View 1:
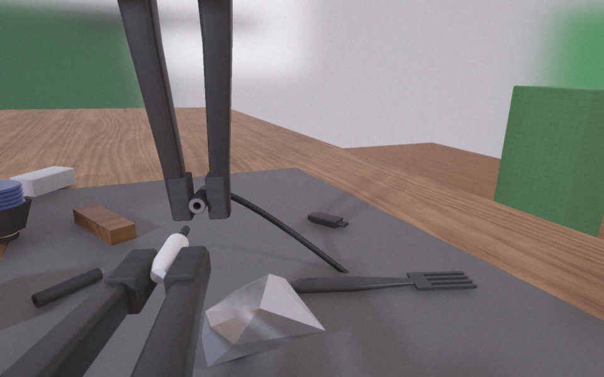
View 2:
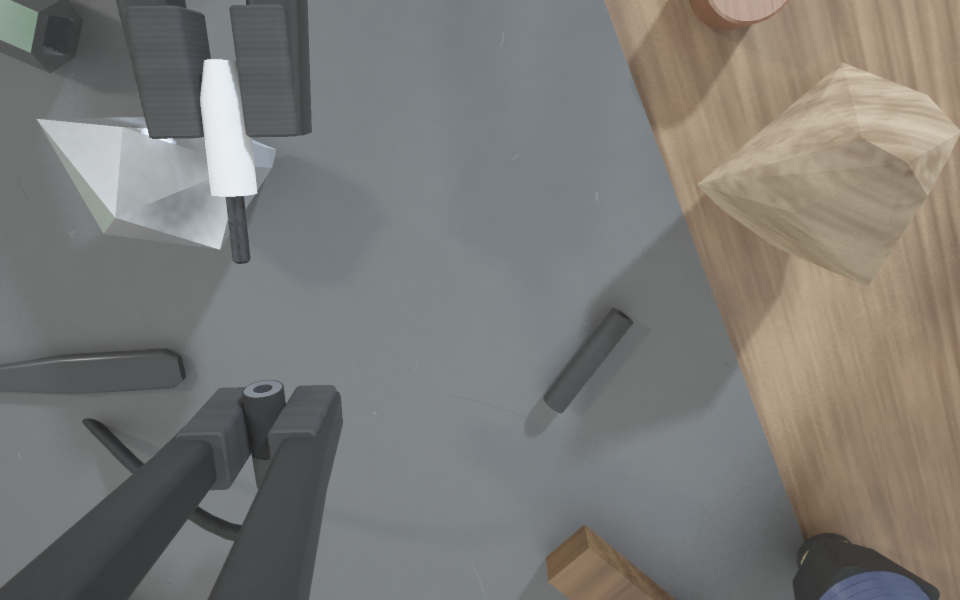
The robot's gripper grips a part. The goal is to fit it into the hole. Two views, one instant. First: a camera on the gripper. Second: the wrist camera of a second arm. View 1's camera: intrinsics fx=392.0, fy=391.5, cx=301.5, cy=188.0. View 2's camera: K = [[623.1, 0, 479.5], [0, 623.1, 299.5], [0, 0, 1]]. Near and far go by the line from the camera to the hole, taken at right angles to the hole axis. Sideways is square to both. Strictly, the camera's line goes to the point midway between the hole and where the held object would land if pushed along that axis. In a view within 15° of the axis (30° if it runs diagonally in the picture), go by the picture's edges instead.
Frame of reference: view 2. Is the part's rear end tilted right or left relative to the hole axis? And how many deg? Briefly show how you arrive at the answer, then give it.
Tip at (241, 262)
30 mm back along its center line: (225, 109)
If it were straight, that would be at (219, 109)
The difference has a component of 5.4 px right
At about 5.62 px/mm, that's 5.4 / 5.62 = 1.0 mm
Its rear end leans asin(1.0 / 30) = 2° that way, so its tip points left
So: Right, 2 deg
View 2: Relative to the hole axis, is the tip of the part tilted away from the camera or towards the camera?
Towards
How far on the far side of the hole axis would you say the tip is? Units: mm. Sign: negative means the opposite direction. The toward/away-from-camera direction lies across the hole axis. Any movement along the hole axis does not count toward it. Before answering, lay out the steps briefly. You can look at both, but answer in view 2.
View 2: tip at (241, 262), hole at (262, 388)
View 1: tip at (186, 228), hole at (197, 205)
Let g be the gap along the axis, d the offset away from view 2's camera, and s the offset to the right in view 2
s ≈ -0.6 mm
In view 2 it looks 26.2 mm out along the axis: 0.9 g + 0.43 d = 26.2
In view 1 it looks 1.5 mm across the axis (right is positive): 0.83 d - 0.55 s = 1.5
Solving: g = 28.4 mm, d = 1.4 mm
So: 1.4
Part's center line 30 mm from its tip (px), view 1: (166, 263)
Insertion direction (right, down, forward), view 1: [-0.05, -0.27, 0.96]
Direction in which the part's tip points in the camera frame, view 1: [-0.04, -0.32, 0.95]
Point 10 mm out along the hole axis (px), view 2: (256, 346)
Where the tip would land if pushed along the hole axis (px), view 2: (259, 386)
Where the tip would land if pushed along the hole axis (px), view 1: (199, 208)
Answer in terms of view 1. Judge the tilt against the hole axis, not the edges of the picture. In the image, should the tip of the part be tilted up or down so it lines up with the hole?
down
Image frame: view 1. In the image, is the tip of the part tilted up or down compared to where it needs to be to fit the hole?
up
